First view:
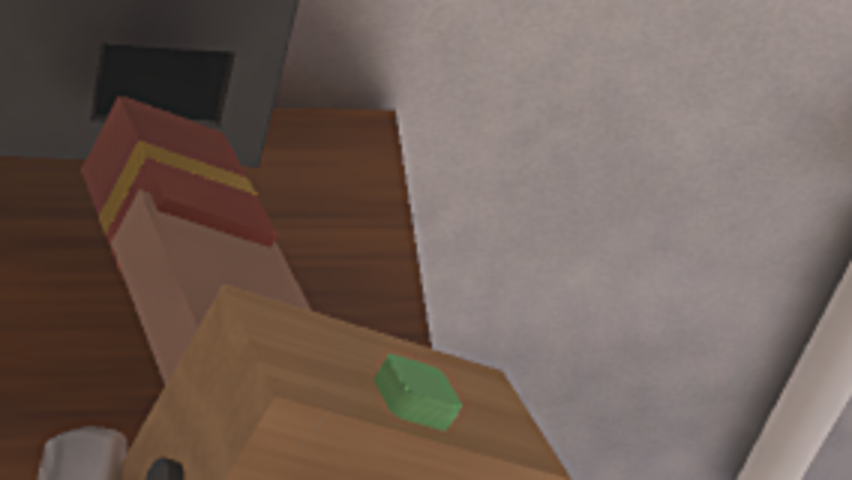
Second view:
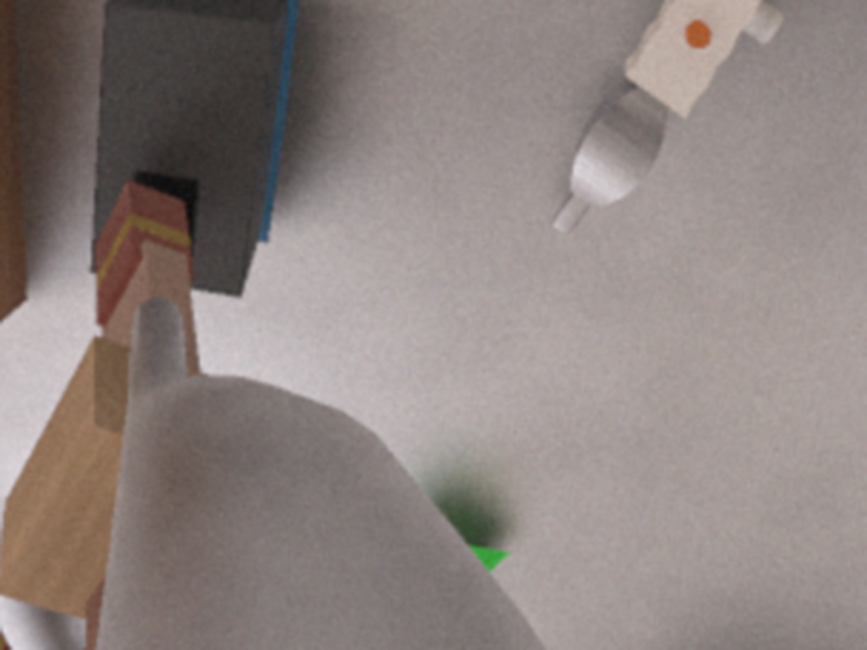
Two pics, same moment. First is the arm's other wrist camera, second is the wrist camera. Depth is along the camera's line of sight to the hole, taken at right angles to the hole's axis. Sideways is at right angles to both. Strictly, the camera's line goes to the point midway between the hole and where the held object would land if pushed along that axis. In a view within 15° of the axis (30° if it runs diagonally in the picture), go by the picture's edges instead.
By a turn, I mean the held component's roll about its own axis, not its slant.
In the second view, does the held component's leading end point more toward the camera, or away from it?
away

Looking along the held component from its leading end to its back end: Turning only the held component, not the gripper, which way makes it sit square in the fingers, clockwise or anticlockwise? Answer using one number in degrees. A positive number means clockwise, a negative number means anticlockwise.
17
